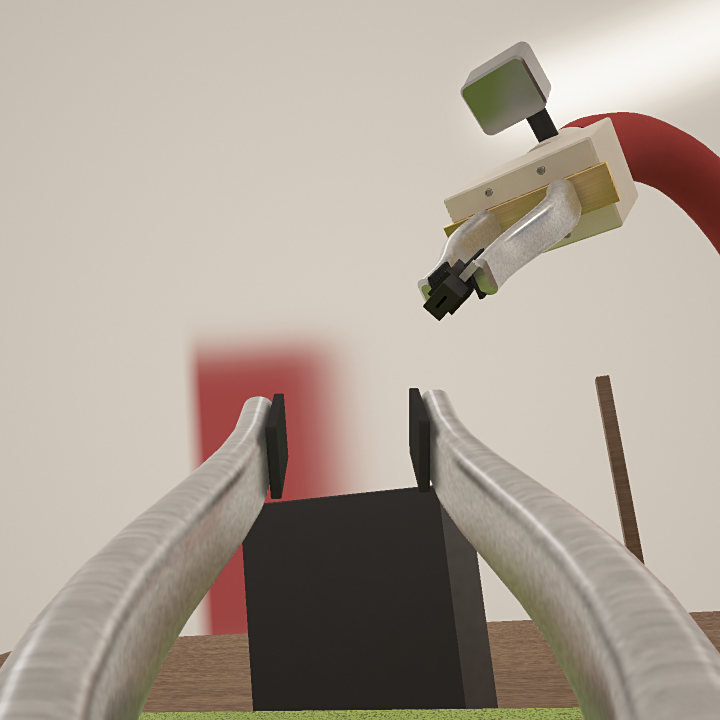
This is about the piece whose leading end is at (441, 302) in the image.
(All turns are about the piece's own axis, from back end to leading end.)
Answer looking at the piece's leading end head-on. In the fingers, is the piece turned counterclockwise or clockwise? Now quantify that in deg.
counterclockwise, 27°
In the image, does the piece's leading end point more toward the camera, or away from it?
toward
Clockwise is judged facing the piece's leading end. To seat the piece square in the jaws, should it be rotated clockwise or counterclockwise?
clockwise
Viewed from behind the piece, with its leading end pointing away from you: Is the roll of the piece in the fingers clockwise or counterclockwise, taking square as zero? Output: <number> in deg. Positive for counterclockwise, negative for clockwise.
-27
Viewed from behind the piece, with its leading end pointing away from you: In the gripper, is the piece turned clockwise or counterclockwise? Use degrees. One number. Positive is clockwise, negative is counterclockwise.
+27
